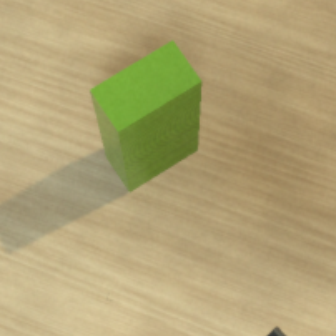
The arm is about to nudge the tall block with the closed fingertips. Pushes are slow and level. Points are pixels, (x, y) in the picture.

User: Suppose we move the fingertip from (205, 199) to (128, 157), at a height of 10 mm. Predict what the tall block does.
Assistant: It slides, and turns clockwise by about 45° (seen from above).

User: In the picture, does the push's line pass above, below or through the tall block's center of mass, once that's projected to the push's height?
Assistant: Below it

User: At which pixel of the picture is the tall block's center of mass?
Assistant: (149, 123)

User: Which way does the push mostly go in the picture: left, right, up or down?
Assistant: left
